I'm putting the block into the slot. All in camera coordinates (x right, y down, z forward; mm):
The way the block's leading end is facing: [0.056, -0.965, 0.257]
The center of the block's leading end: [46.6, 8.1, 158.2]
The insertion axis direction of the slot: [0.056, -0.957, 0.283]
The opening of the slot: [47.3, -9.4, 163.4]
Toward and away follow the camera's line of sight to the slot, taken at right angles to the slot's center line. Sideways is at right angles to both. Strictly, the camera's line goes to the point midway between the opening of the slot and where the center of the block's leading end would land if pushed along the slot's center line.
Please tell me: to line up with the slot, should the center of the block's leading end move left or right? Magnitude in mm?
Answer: 0.4 mm left
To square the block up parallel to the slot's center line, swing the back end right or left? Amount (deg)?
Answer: 0 degrees
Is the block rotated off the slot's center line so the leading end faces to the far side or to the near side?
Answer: Near side
